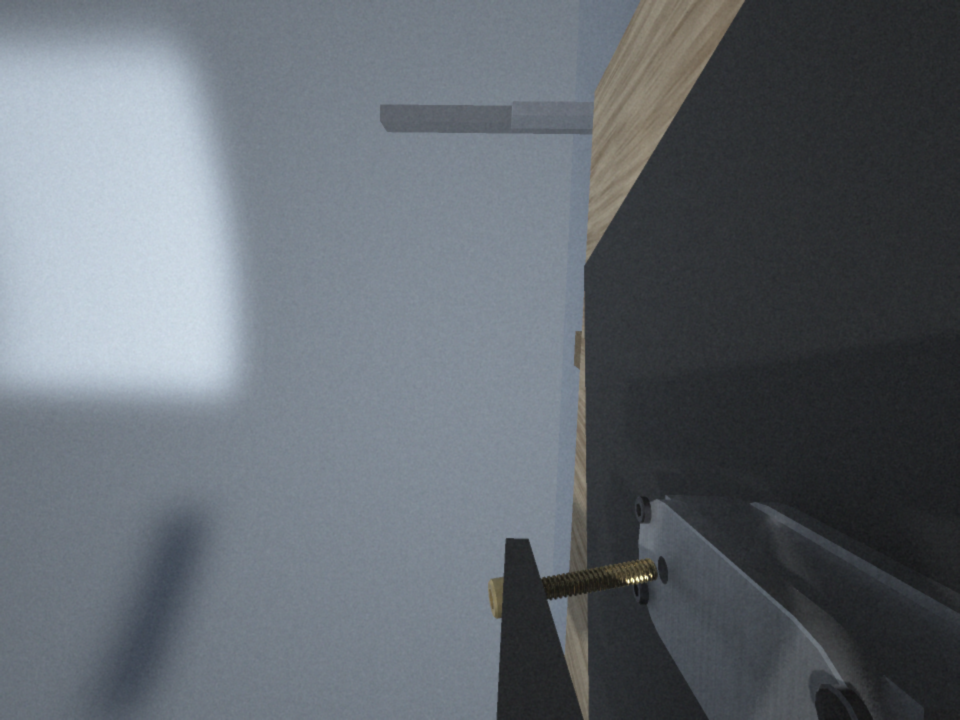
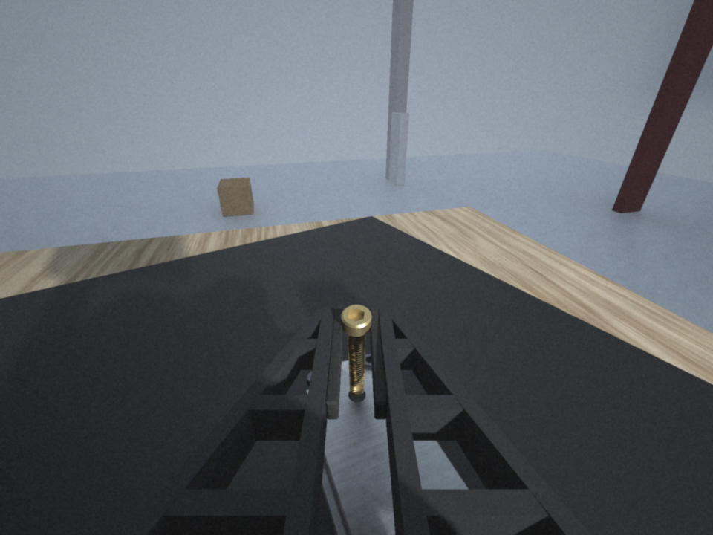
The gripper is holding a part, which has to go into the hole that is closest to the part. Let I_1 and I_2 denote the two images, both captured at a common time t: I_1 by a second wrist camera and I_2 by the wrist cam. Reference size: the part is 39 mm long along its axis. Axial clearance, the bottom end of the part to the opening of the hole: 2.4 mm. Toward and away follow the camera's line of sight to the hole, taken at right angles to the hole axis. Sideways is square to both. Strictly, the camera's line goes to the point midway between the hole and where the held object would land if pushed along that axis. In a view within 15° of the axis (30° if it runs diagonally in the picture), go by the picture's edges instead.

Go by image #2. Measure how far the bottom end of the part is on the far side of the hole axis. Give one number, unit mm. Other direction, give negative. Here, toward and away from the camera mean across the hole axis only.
0.2

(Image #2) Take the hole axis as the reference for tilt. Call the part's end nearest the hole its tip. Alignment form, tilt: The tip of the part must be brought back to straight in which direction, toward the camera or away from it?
The tip must be brought back 13° toward the camera.

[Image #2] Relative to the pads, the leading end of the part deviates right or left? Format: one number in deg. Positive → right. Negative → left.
0
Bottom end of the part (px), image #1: [652, 569]
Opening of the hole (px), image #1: [662, 570]
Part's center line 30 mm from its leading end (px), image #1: [529, 591]
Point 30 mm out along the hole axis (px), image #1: [534, 565]
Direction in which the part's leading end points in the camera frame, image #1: [0.98, -0.08, 0.19]
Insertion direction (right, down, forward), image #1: [1.00, 0.02, -0.02]
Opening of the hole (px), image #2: [357, 394]
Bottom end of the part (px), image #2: [357, 389]
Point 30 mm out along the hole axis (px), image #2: [356, 324]
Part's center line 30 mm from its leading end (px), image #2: [356, 335]
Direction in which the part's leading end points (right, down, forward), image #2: [0.01, 0.74, 0.67]
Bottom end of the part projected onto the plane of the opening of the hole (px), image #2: [357, 394]
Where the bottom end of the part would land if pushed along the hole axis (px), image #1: [662, 569]
